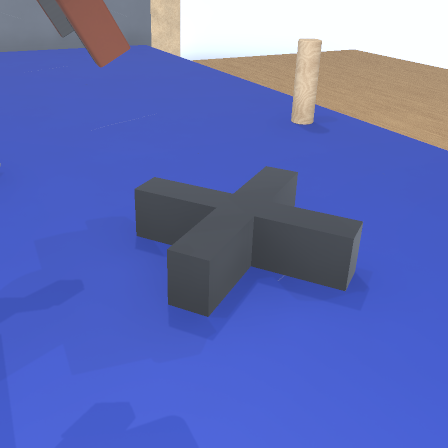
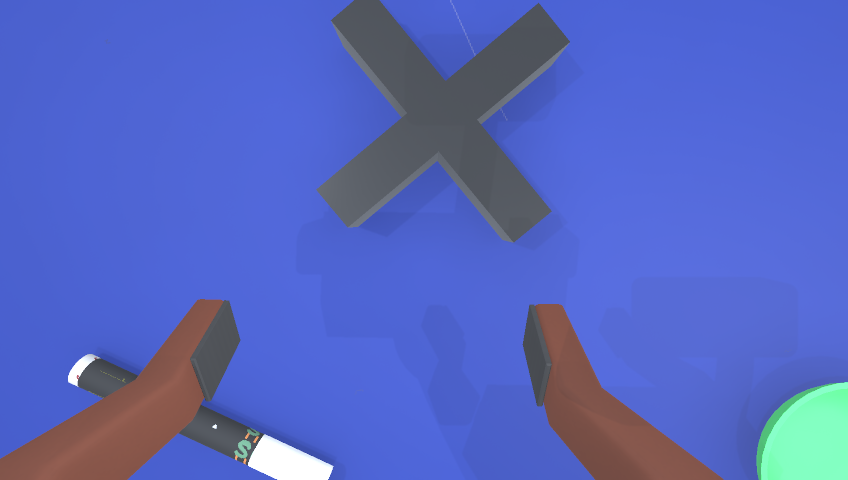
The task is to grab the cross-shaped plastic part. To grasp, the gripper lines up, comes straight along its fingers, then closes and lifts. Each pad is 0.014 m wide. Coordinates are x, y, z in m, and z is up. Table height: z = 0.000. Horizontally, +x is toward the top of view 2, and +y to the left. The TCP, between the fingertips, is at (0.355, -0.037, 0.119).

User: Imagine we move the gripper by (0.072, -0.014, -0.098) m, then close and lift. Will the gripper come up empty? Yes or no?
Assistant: No

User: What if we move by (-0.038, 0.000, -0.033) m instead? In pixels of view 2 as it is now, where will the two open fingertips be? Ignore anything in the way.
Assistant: (277, 409) and (503, 412)

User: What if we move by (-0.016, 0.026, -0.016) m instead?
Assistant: (174, 362) and (429, 366)
